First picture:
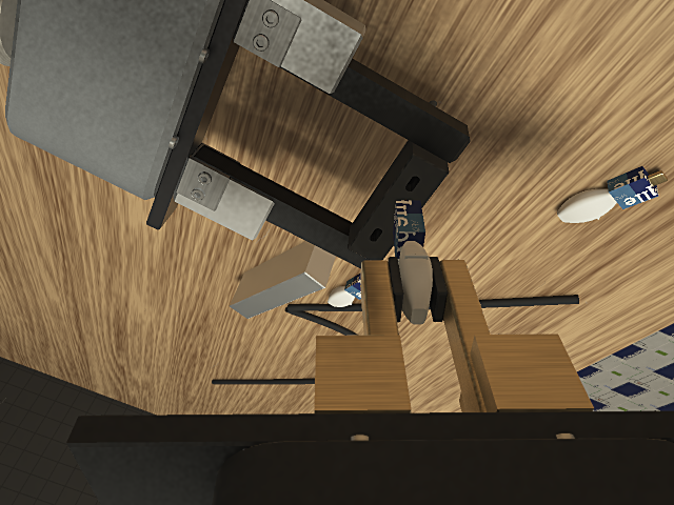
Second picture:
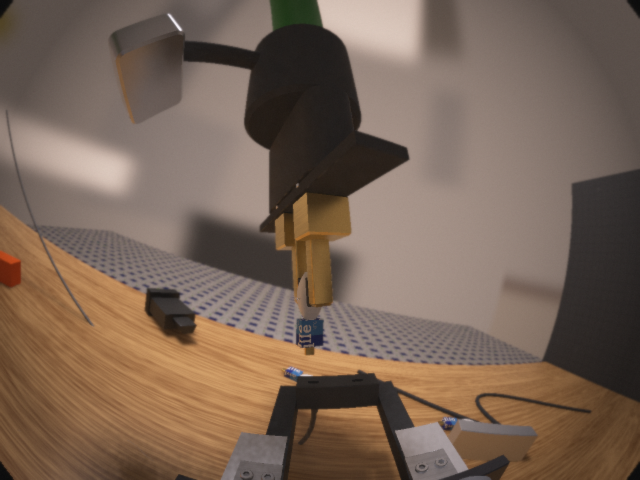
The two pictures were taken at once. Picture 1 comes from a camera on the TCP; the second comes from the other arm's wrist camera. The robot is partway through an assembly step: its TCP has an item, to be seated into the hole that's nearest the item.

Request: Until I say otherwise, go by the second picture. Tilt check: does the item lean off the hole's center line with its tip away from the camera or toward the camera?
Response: Toward
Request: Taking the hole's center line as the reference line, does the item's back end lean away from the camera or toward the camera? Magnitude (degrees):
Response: Away, 6°
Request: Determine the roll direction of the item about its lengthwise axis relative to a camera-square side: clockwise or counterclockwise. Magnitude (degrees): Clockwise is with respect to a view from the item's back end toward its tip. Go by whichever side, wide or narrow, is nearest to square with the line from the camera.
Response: Unclear from this view: probably between 14° clockwise and 31° counterclockwise. A closer look or another angle would help.
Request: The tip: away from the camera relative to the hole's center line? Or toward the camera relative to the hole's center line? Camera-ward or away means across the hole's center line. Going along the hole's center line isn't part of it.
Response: Toward
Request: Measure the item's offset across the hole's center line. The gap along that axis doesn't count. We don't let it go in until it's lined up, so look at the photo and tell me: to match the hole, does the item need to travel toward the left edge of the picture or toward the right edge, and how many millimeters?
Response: Toward the right edge, 1.4 mm
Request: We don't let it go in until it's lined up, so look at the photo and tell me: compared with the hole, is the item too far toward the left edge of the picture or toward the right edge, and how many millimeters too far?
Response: Toward the left edge, 1.4 mm
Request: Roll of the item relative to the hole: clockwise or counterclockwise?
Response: Counterclockwise
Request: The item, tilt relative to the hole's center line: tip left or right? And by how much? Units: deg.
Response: Left, 3°
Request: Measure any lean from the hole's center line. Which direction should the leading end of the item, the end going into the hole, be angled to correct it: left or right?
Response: right
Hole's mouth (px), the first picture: (412, 183)
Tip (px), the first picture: (405, 206)
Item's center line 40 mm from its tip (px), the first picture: (416, 303)
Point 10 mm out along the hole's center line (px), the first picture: (413, 199)
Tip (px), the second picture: (309, 354)
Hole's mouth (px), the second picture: (313, 382)
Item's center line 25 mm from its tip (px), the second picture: (310, 309)
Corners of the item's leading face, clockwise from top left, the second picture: (303, 354), (313, 353), (315, 354), (305, 355)
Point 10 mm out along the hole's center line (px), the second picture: (312, 367)
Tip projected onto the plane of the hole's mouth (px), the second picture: (310, 385)
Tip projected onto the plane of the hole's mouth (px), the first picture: (404, 176)
